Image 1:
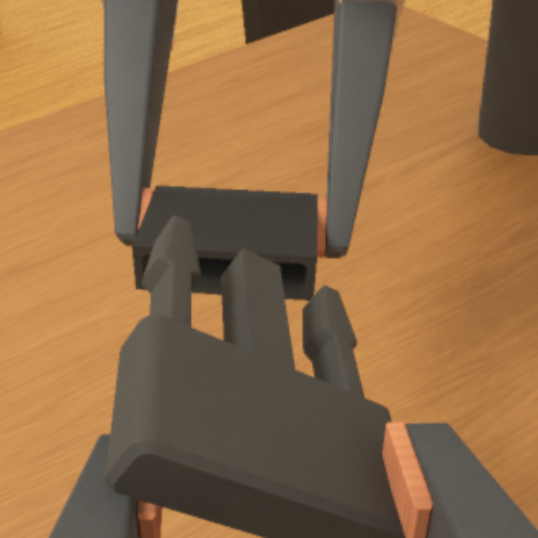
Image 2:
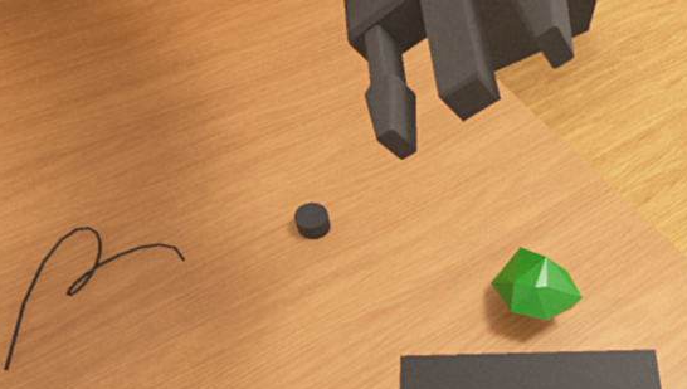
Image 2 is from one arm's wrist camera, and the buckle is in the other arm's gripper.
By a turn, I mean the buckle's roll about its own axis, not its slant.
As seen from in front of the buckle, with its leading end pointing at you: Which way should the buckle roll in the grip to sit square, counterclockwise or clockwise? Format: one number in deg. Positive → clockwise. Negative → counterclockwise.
31.3
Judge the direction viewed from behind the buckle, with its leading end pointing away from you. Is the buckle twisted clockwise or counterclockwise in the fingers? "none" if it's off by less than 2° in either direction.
Clockwise
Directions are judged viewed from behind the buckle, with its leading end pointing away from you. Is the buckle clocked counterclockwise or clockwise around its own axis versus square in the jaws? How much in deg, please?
31.3° clockwise
